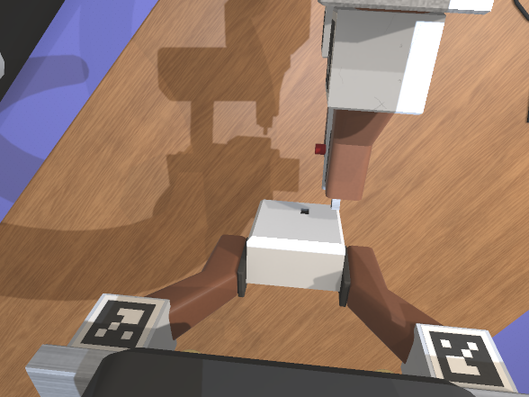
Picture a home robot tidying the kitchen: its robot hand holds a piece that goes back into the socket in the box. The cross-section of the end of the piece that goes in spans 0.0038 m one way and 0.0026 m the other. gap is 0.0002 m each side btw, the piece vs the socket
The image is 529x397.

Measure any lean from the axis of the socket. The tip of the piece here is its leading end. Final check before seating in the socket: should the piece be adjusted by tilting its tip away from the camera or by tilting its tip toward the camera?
It should be adjusted by tilting its tip 15° away from the camera.

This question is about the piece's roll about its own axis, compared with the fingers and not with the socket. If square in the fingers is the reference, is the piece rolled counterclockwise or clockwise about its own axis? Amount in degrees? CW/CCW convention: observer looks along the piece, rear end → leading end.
Unclear from this view: probably between 13° clockwise and 27° counterclockwise. A closer look or another angle would help.

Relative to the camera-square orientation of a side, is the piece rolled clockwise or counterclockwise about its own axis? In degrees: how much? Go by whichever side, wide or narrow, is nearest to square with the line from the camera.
Can't tell exactly from this view: somewhere between 21° clockwise and 19° counterclockwise. I'd look again from closer, or from another side.

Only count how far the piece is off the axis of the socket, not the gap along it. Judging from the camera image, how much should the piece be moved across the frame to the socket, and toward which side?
9.9 mm toward the left

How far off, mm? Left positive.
-9.9 mm

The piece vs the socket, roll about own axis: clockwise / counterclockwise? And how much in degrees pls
Unclear from this view: probably between 18° clockwise and 22° counterclockwise. I'd look again from closer, or from another side.

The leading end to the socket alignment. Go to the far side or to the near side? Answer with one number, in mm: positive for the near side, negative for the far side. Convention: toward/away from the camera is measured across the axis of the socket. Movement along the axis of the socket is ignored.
-3.5

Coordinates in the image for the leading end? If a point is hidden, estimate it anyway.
[334, 208]

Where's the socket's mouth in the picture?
[304, 211]

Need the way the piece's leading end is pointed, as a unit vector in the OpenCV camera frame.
[-0.07, 0.99, 0.12]

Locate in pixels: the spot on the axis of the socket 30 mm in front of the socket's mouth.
[312, 125]

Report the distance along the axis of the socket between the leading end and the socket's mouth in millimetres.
3.7 mm

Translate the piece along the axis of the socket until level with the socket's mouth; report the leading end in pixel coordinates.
[333, 219]
